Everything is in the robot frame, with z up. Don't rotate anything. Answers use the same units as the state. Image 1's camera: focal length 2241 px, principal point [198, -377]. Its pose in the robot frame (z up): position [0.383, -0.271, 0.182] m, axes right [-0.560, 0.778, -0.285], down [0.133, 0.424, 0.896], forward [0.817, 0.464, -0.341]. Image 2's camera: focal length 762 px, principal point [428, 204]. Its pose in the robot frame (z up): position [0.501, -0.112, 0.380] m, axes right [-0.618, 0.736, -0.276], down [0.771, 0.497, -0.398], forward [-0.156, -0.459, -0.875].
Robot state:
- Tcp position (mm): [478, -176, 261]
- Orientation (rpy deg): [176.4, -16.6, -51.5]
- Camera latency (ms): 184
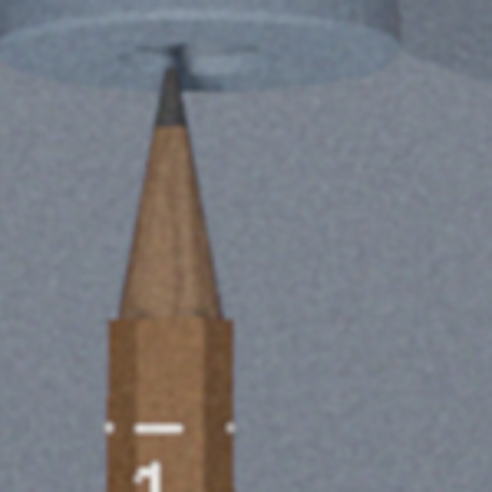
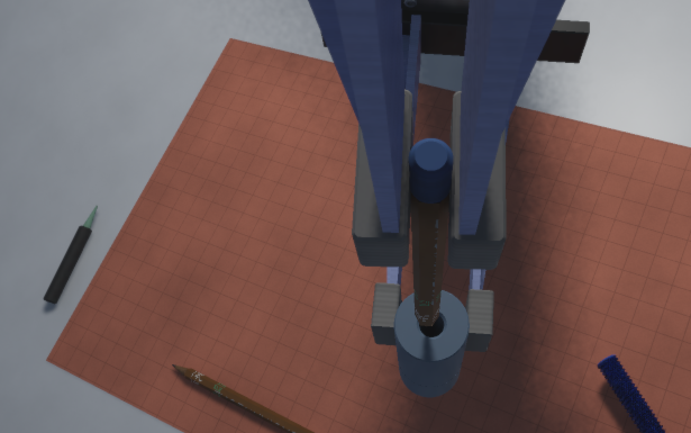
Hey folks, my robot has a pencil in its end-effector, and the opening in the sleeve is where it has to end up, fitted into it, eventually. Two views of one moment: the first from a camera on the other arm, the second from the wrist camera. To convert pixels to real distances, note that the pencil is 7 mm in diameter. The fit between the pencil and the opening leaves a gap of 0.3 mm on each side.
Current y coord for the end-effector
-176 mm

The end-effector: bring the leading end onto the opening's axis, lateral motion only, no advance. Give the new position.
[477, -175, 261]
